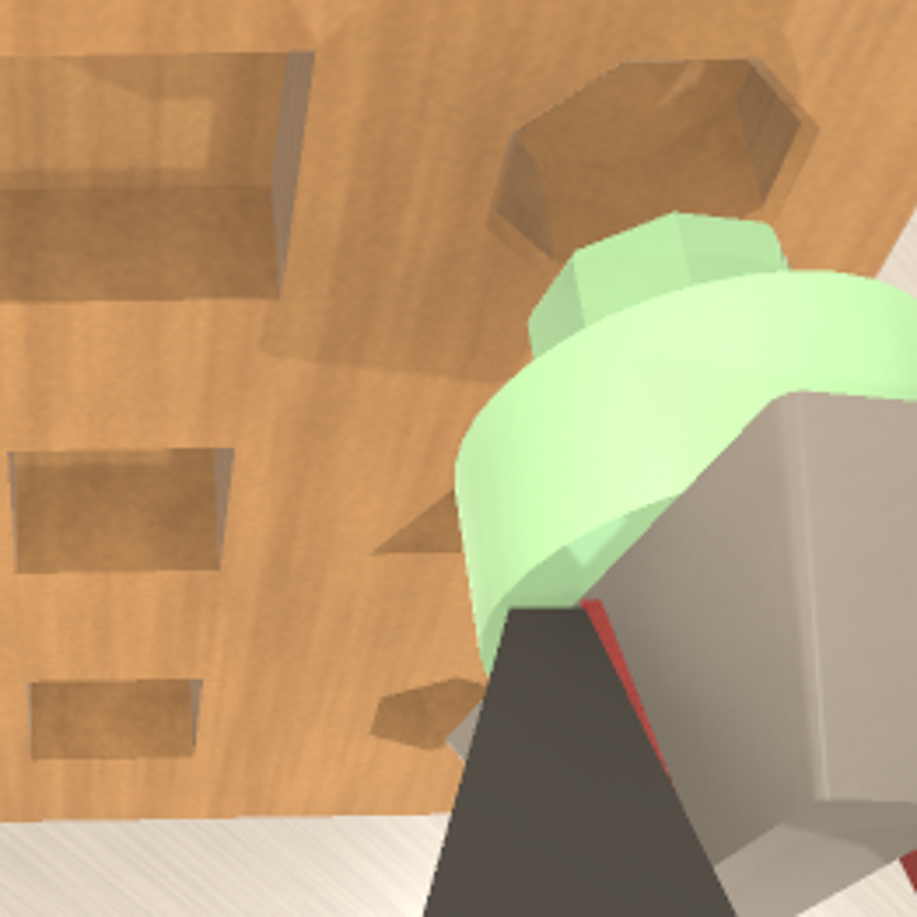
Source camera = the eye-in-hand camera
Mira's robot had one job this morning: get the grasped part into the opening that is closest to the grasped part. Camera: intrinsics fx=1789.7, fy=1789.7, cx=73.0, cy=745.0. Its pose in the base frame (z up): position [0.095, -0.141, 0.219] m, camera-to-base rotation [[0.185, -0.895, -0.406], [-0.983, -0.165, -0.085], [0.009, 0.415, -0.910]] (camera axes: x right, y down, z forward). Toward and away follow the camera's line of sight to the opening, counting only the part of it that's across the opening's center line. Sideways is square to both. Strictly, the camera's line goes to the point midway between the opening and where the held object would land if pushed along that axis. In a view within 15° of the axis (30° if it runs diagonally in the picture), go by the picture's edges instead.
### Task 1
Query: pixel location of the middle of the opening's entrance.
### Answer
[647, 179]
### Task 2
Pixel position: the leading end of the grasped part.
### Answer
[658, 293]
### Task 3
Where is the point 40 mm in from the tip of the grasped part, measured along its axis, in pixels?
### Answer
[771, 819]
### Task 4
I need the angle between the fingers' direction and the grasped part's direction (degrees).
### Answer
25°
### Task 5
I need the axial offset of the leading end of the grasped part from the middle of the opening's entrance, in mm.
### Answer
8.6 mm
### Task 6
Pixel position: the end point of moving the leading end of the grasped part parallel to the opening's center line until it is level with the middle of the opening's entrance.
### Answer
[639, 202]
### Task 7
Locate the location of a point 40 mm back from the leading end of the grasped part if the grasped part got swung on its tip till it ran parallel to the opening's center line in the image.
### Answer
[767, 806]
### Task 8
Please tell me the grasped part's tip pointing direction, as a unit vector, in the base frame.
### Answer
[0.65, 0.16, -0.75]
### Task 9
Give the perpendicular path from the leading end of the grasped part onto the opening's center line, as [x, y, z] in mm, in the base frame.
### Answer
[1.8, 0.4, 1.4]
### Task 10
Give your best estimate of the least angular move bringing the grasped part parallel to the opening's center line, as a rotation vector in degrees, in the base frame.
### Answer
[-2, 3, -1]
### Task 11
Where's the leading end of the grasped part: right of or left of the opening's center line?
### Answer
left
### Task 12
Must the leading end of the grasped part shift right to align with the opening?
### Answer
yes
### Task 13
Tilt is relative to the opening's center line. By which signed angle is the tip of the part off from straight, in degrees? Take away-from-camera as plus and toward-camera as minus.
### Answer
-3°
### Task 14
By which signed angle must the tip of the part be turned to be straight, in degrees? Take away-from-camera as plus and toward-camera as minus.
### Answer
+3°
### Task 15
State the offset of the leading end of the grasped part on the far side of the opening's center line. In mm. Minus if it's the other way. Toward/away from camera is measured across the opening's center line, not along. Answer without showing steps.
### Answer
2.2
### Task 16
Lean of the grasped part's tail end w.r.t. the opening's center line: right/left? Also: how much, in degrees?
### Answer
0°
